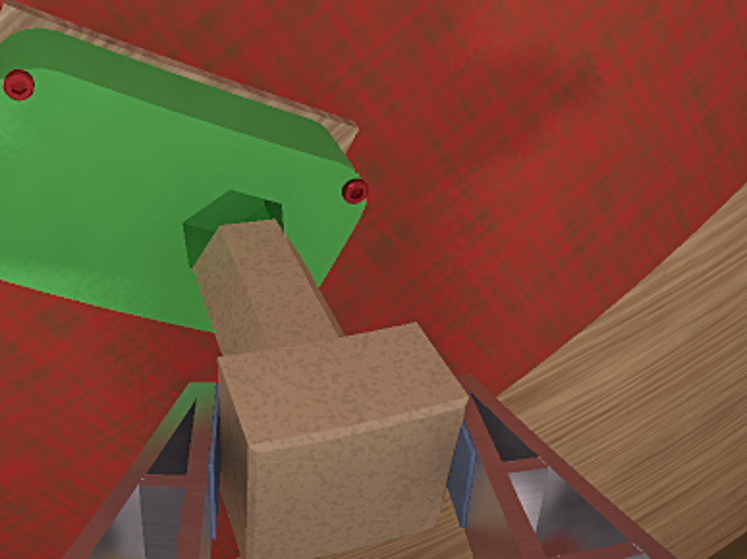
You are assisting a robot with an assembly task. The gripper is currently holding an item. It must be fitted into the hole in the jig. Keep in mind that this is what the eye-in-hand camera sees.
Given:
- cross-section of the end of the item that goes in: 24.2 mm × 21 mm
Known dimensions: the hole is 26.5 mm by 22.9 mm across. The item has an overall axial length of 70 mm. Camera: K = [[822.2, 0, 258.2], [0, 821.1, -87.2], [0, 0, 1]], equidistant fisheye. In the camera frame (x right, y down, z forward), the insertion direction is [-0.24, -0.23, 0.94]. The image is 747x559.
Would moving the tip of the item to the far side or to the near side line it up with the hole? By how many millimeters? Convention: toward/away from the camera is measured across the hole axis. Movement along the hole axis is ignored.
1 mm to the near side
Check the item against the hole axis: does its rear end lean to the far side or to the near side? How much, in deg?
2° to the near side
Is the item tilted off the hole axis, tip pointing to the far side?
yes
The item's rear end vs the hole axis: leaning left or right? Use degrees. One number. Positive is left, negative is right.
-1
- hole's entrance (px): (235, 236)
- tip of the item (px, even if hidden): (245, 258)
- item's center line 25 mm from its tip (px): (276, 327)
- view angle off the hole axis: 38°
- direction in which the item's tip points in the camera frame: [-0.25, -0.19, 0.95]
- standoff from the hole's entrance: 8 mm
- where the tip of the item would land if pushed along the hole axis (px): (237, 237)
